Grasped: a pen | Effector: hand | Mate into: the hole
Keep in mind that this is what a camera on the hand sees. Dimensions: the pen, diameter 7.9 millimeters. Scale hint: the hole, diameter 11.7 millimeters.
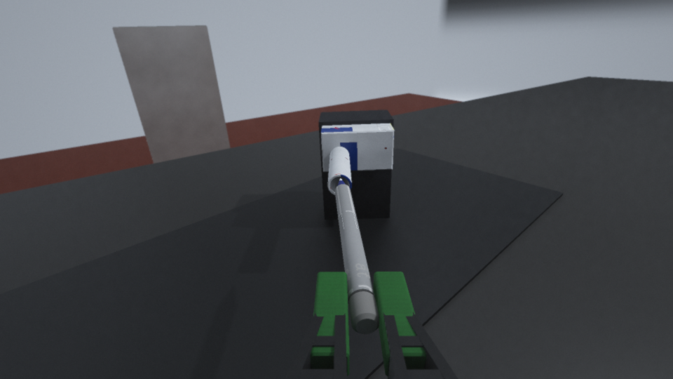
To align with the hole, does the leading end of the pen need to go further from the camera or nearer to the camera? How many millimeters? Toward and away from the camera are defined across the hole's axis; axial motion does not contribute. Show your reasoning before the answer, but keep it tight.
Leading end at (340, 179), hole at (339, 185)
Gap along the axis ≈ 11.4 mm
Pushed straight in, it lands at (340, 171)
Its miss has a component of 14.2 px nearer to the camera
Scale that way ≈ 1.54 px/mm
Offset = 14.2 / 1.54 = 9.2 mm
=> 9.2 mm further
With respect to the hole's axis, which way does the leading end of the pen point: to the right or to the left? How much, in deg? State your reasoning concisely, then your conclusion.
Leading end at (340, 179)
50 mm back along its center line: (349, 227)
If it were straight, that would be at (341, 228)
The difference has a component of 8.0 px to the right
At about 2.42 px/mm, that's 8.0 / 2.42 = 3.3 mm
Its rear end leans asin(3.3 / 50) = 4° that way, so its leading end points to the left
=> 4 degrees left
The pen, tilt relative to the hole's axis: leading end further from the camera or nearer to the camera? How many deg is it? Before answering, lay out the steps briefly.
Leading end at (340, 179)
50 mm back along its center line: (349, 227)
If it were straight, that would be at (341, 228)
The difference has a component of 0.6 px nearer to the camera
At about 2.06 px/mm, that's 0.6 / 2.06 = 0.3 mm
Its rear end leans asin(0.3 / 50) = 0° that way
=> 0 degrees
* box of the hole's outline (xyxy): [330, 176, 349, 194]
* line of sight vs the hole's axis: 25 degrees
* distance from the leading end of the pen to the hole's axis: 9.2 mm
